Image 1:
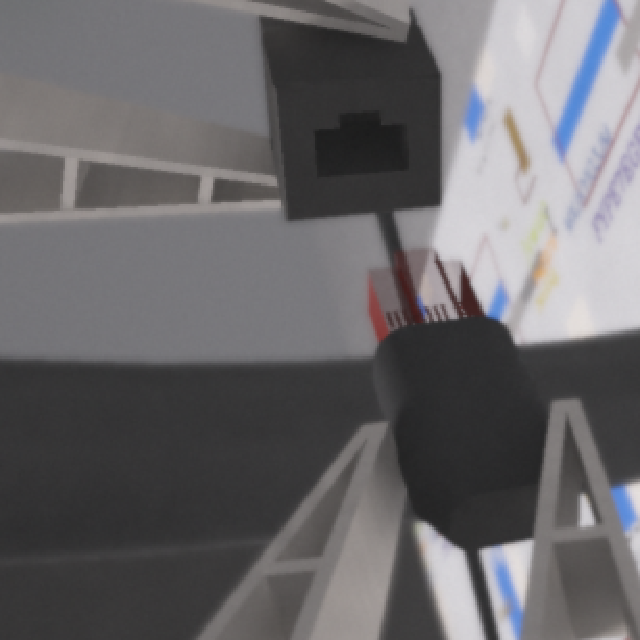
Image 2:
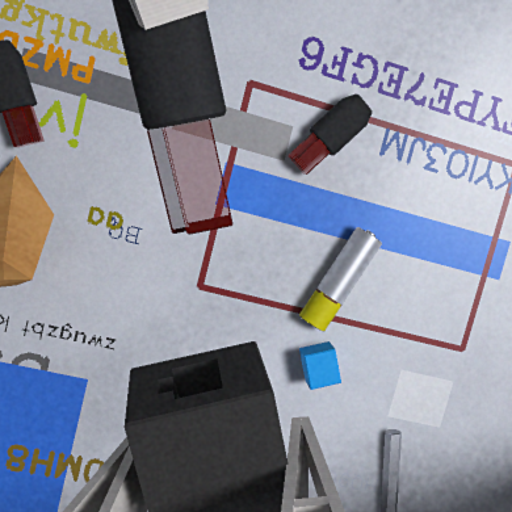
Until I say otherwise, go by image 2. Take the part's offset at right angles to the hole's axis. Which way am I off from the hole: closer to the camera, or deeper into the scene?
Deeper into the scene.
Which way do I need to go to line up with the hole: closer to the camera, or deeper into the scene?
Closer to the camera.
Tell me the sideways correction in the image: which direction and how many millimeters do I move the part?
Left, 6.9 mm
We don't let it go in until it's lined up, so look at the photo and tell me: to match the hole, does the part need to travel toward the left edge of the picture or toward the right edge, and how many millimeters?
Toward the left edge, 6.9 mm
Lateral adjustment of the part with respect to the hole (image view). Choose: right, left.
Left
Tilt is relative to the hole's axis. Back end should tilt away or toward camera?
toward
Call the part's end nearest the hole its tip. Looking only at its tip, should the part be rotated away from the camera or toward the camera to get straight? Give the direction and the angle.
Away from the camera, 2°
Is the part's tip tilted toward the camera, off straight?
Yes.
